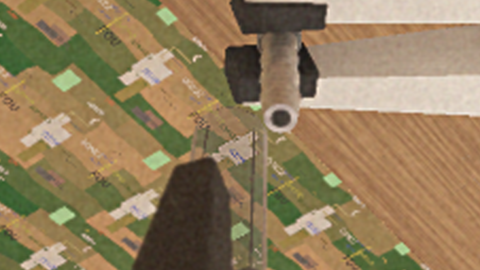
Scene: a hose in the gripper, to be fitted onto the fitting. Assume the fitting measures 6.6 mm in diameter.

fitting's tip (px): (280, 118)
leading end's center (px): (230, 137)
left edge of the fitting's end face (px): (264, 118)
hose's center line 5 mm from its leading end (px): (228, 162)
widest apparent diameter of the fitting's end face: 33 px
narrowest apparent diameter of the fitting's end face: 28 px
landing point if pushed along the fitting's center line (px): (233, 92)
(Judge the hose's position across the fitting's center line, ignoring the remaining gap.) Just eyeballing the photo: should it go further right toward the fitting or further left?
It should go further right.
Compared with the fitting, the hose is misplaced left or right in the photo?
Left
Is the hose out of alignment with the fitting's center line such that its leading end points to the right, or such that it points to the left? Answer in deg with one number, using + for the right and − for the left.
0
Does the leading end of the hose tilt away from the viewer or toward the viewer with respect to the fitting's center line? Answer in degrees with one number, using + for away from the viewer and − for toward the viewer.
0
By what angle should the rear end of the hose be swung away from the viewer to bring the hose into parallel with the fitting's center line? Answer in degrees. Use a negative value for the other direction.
0
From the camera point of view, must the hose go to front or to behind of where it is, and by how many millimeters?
To behind, 4.4 mm
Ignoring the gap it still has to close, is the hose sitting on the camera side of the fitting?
Yes
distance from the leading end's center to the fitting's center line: 8.5 mm
